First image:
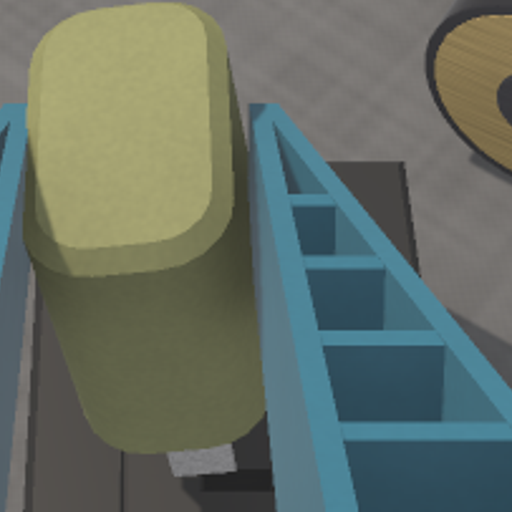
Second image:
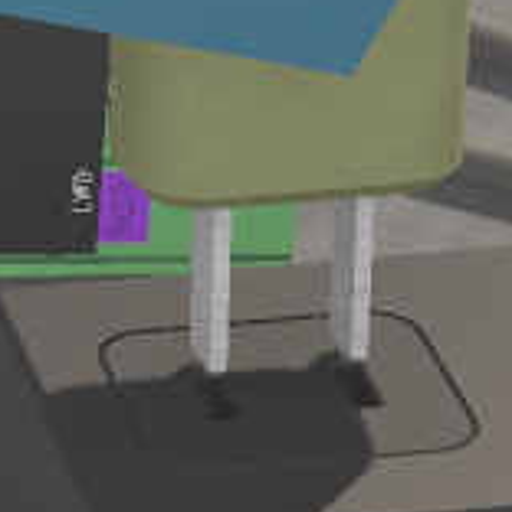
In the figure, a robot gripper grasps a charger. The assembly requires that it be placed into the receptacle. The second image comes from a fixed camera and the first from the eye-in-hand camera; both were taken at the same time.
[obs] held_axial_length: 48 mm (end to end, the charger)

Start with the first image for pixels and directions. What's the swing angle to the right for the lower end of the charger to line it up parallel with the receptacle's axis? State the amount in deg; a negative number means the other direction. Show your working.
Lower end at (203, 411)
30 mm back along its center line: (157, 242)
If it were straight, that would be at (210, 239)
The difference has a component of 52.9 px to the left
At about 10.7 px/mm, that's 52.9 / 10.7 = 4.9 mm
Its back end leans asin(4.9 / 30) = 9° that way, so its lower end points to the right
Answer: -9
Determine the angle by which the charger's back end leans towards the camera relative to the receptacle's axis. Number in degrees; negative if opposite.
1
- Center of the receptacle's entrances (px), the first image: (234, 420)
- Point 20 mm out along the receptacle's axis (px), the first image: (241, 311)
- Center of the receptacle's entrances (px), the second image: (286, 390)
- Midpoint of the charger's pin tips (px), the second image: (278, 355)
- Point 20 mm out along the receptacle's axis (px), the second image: (305, 191)
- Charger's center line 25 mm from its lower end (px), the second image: (287, 85)
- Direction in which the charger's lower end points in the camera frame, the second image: [0.01, 0.91, 0.41]
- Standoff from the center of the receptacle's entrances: 1.5 mm
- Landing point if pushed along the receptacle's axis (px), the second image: (277, 370)
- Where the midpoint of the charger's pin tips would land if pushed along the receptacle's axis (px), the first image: (203, 419)
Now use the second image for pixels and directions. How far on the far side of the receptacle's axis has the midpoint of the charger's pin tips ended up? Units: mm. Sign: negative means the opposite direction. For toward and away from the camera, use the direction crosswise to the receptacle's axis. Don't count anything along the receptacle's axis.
3.2
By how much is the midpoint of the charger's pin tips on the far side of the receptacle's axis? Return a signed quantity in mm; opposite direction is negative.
3.2
